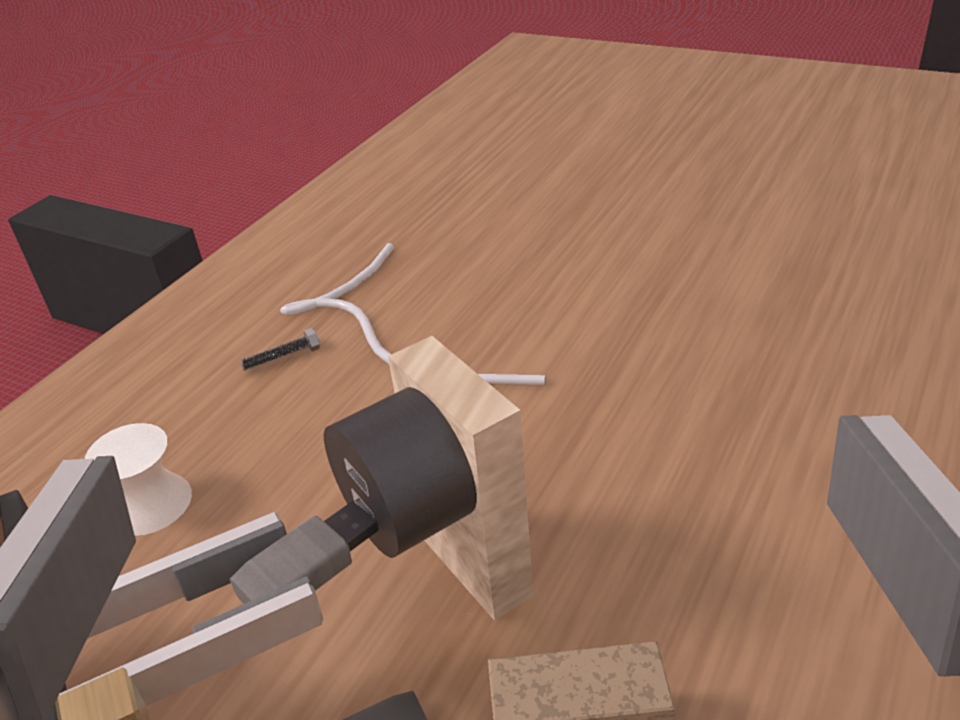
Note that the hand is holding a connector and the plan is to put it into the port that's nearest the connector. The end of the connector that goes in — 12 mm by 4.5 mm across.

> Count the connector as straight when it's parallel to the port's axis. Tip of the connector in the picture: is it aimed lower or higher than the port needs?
higher

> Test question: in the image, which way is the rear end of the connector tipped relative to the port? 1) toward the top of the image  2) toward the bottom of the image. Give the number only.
2

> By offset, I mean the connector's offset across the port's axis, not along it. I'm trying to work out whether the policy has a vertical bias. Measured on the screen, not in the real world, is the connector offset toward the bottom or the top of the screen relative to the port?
Bottom

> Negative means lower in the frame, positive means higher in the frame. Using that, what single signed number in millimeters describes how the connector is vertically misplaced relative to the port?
-2.4 mm

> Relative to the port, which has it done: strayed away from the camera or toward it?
toward

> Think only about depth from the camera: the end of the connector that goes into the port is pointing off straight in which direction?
Away from the camera
